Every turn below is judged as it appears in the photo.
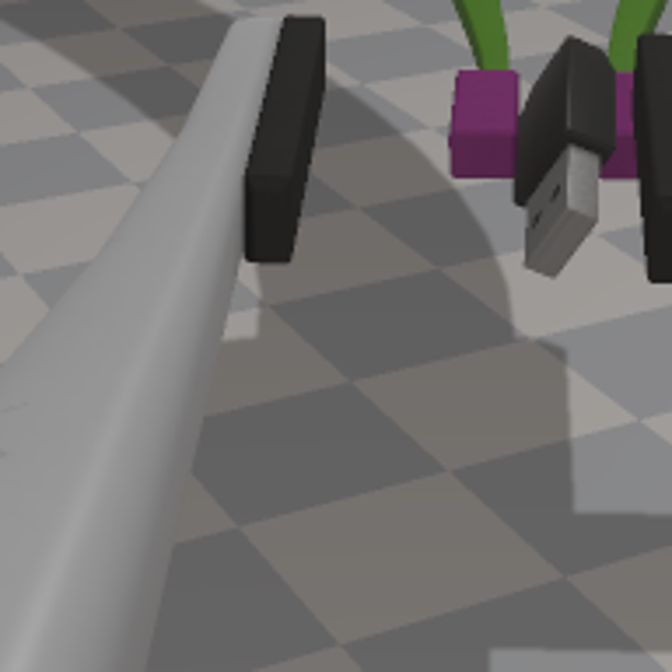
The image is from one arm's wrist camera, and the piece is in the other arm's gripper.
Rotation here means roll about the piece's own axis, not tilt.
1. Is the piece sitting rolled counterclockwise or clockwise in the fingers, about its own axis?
Clockwise

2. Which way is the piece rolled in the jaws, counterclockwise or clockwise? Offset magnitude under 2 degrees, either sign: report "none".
Clockwise
